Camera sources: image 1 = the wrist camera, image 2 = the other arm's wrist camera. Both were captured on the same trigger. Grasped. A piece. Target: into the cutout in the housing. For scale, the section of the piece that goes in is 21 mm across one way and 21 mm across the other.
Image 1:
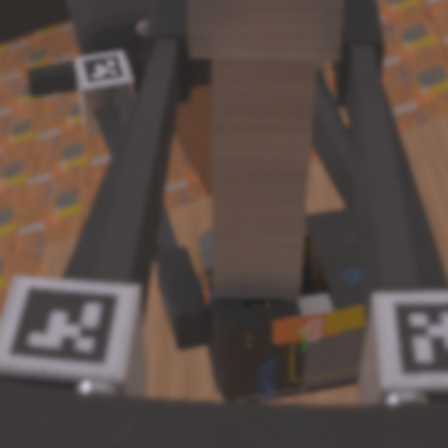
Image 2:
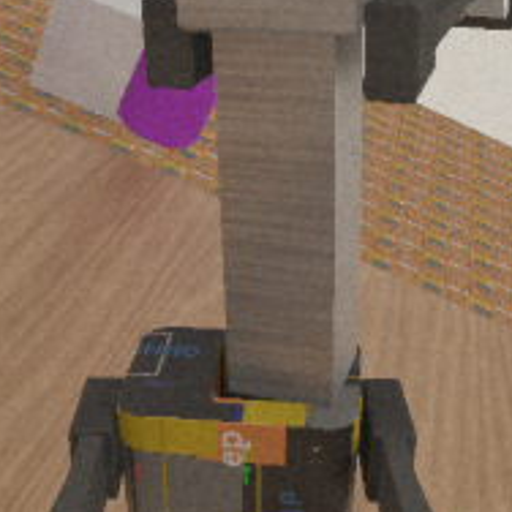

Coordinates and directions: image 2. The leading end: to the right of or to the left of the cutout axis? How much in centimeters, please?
Right, 0.52 cm
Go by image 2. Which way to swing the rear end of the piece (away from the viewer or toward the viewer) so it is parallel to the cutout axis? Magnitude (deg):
Away, 1 degree
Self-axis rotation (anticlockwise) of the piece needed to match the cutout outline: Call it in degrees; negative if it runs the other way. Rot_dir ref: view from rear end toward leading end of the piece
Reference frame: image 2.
13
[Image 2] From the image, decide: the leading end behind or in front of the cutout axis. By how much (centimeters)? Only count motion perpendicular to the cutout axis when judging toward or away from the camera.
In front, 0.09 cm
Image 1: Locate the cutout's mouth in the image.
(278, 269)
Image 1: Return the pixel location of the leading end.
(257, 268)
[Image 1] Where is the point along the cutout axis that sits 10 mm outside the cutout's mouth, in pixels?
(278, 242)
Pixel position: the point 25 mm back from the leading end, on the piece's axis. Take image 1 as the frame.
(259, 195)
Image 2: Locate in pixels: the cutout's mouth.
(269, 371)
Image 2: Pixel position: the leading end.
(294, 371)
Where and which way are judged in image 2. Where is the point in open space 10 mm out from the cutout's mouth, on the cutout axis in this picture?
(270, 329)
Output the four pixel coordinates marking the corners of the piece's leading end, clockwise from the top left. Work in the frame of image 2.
(261, 339), (356, 353), (332, 408), (229, 391)
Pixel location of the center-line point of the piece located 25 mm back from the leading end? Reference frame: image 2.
(294, 261)
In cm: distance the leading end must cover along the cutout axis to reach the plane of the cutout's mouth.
0.07 cm
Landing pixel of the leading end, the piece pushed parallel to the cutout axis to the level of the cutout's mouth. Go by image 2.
(294, 374)
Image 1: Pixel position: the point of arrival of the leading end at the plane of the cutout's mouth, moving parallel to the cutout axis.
(257, 270)
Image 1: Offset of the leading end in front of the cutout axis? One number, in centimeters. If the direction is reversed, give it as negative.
0.05
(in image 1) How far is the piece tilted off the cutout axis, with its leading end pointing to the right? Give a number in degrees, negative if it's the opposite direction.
-1
